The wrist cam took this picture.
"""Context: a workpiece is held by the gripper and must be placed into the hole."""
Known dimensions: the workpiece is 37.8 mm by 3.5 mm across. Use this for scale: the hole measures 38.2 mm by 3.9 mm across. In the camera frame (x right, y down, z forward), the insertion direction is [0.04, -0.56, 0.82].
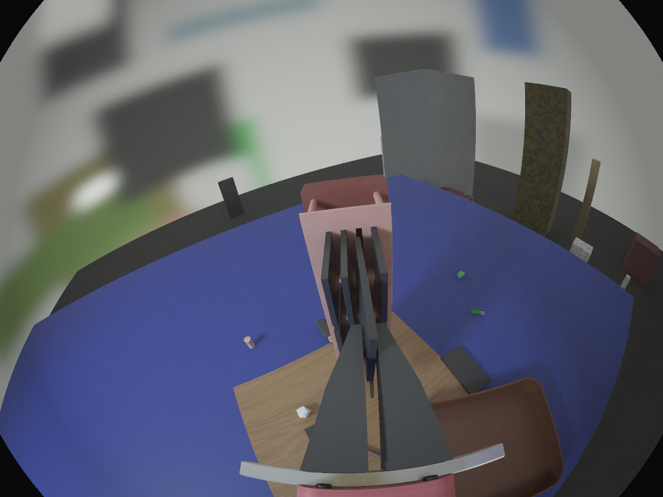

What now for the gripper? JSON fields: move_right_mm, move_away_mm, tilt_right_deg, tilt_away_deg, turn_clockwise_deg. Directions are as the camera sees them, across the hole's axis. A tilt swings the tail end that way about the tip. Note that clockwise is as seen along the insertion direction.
{"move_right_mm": 2.8, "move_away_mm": -2.2, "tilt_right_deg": -2, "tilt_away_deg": 1, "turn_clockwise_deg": -4}
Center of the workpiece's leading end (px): (357, 261)
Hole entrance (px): (361, 252)
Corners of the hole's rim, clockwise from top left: (355, 228), (361, 227), (366, 274), (360, 274)
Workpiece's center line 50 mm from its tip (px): (366, 321)
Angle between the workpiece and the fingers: 5°
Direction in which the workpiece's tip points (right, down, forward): [0.00, -0.54, 0.84]
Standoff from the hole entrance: 6.6 mm
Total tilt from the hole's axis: 2°
